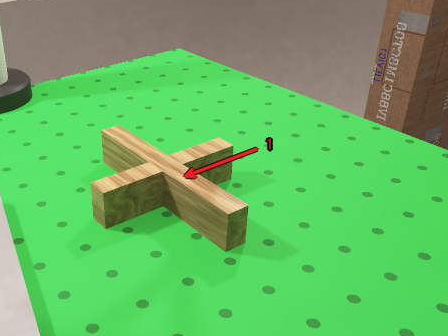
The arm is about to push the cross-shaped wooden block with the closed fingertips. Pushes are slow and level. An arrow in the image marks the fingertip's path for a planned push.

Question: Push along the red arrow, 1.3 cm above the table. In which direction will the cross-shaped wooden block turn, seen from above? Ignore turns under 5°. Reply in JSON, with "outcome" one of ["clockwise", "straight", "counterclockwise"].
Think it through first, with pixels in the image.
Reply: The push goes from [256, 149] to [186, 175].
In the image, it goes mostly left.
The center of mass is at [165, 180].
The push's line passes through the center of mass.
Pushing left, through the center of mass, slides it with almost no turn.
Answer: {"outcome": "straight"}
